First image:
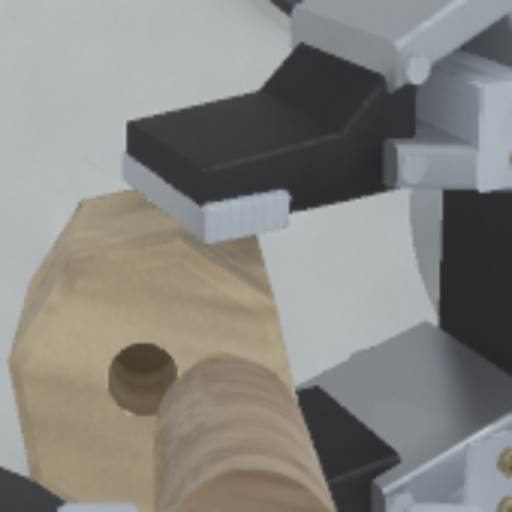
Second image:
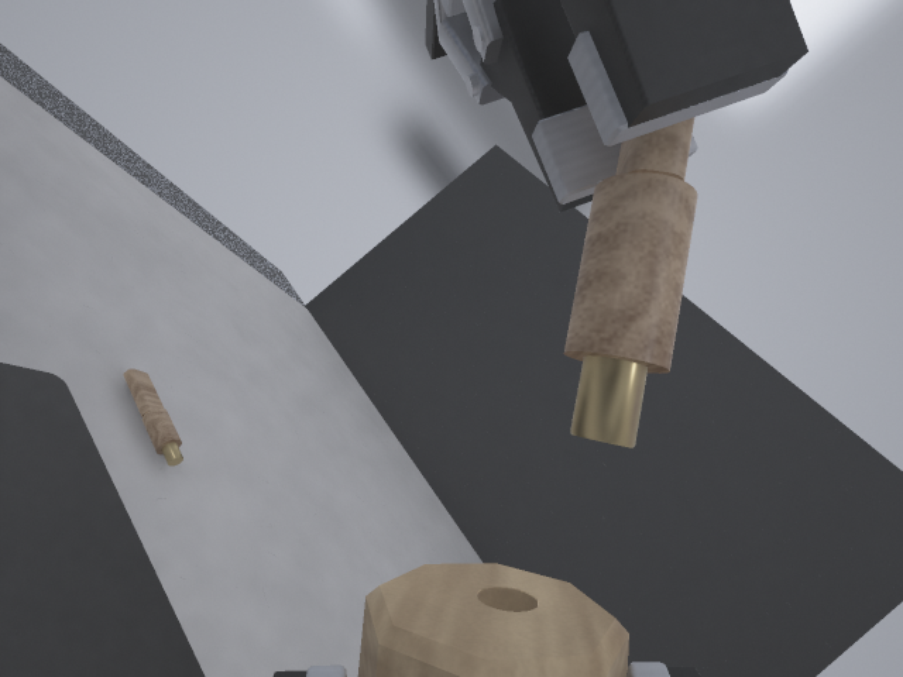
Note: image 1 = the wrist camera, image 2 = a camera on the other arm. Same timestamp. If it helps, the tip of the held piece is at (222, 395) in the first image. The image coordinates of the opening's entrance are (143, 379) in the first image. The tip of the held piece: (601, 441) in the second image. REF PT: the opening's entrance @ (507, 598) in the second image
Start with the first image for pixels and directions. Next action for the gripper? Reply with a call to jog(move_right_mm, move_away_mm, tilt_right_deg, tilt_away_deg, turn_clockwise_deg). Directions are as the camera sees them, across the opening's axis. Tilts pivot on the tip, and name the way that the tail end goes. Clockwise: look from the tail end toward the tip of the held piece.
jog(-9.4, 10.0, 0, 7, 0)
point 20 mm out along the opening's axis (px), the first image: (142, 463)
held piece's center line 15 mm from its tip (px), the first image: (232, 452)
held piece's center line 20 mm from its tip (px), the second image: (624, 308)
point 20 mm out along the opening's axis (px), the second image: (516, 467)
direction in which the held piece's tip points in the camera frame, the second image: [-0.21, 0.97, -0.12]
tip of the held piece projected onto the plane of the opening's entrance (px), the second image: (592, 628)
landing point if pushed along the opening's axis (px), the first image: (209, 299)
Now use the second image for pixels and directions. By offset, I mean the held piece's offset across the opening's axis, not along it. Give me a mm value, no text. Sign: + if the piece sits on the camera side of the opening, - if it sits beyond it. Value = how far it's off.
5.7
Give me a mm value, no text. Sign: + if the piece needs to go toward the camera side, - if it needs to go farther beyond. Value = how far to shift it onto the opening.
-5.7
